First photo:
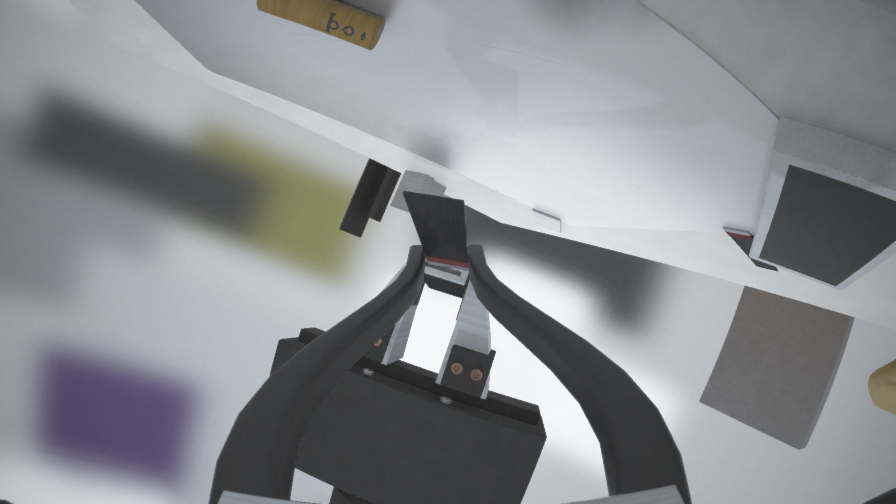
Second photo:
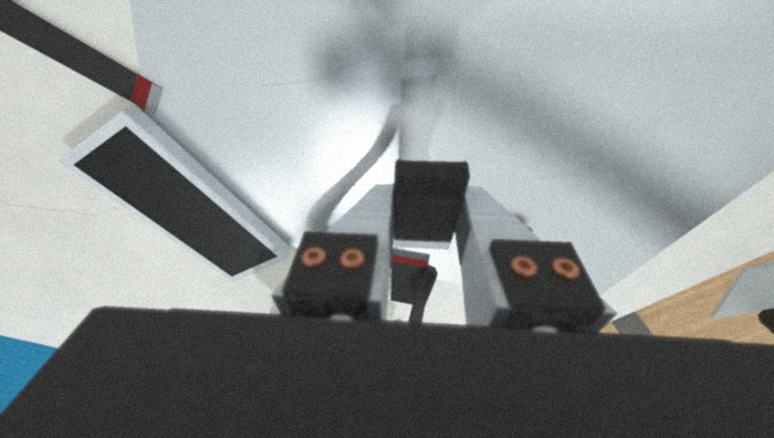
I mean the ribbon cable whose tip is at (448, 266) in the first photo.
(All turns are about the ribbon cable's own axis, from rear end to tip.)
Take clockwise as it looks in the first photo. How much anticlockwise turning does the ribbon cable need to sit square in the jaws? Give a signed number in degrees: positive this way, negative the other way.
12
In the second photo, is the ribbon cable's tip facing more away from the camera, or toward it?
toward
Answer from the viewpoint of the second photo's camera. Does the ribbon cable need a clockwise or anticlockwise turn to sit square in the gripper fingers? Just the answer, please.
clockwise
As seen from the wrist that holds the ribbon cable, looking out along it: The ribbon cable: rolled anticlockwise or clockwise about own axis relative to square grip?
clockwise
